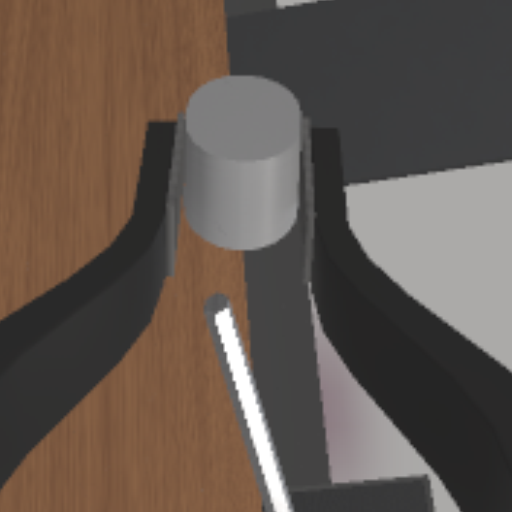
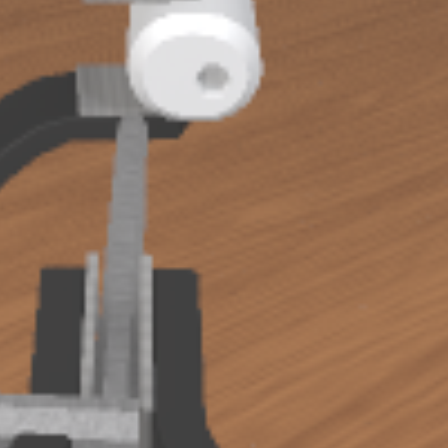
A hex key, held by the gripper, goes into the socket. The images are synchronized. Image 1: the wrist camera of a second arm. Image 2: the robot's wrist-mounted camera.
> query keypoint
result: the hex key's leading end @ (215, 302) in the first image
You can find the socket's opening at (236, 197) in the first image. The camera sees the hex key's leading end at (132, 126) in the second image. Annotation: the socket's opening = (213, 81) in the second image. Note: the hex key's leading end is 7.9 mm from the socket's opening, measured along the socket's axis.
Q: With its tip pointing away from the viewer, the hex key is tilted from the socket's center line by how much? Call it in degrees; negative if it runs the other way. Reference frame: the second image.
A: 16.6
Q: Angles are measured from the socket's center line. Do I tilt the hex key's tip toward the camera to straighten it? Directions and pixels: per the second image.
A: Yes.
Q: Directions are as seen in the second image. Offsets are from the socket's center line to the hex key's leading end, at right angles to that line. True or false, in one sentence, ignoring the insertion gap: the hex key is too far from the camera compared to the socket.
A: True, it is too far from the camera.
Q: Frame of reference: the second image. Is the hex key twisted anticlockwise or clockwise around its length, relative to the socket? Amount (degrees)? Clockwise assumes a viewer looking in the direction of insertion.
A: Hard to tell from this view: somewhere between 28.0° clockwise and 7.0° anticlockwise. I'd look again from closer, or from another side.
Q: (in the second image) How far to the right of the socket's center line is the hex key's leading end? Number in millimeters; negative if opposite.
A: -11.6
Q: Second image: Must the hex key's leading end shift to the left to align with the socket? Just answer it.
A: No
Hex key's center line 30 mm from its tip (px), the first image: (267, 469)
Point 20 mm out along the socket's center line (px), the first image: (232, 305)
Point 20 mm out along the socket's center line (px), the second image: (220, 169)
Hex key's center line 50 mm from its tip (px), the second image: (122, 283)
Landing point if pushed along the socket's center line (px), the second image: (133, 93)
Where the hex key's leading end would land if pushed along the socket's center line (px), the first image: (216, 256)
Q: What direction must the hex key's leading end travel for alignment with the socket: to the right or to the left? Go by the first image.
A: Right
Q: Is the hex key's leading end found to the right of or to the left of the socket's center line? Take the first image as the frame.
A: Left
